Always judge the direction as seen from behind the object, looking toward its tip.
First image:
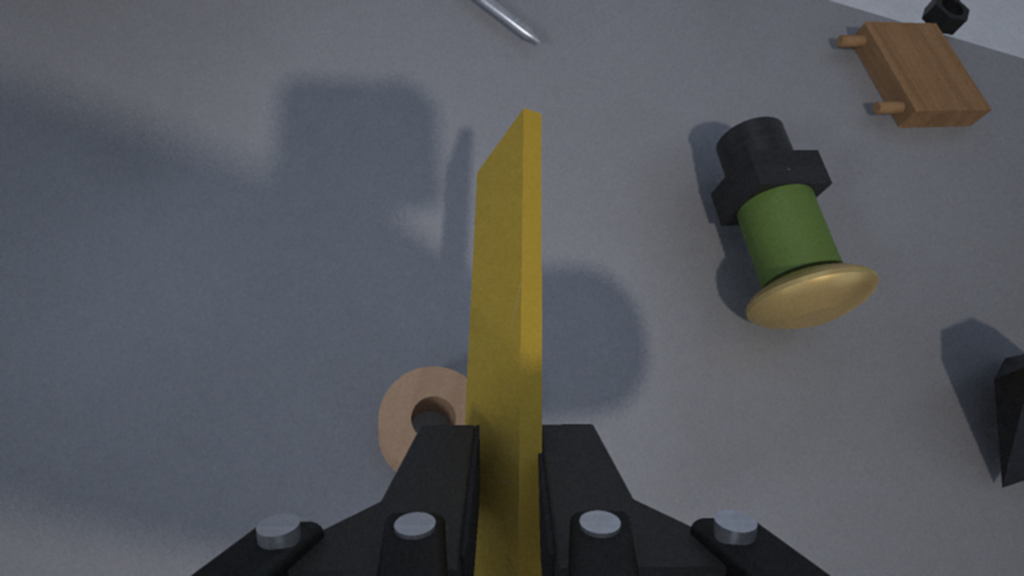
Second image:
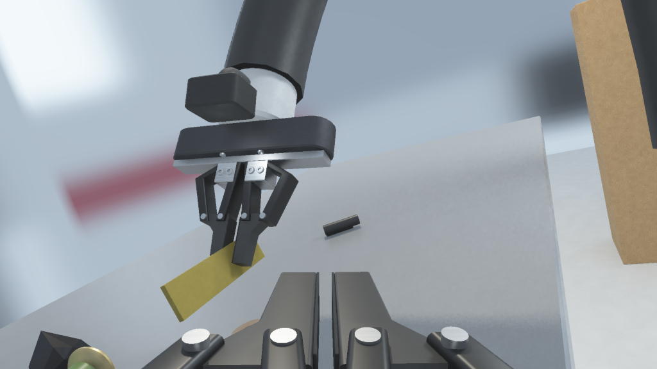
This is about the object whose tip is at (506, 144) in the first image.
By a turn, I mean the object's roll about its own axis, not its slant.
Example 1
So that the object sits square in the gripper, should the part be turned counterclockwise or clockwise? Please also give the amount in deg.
24.4° counterclockwise

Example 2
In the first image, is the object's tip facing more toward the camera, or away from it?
away
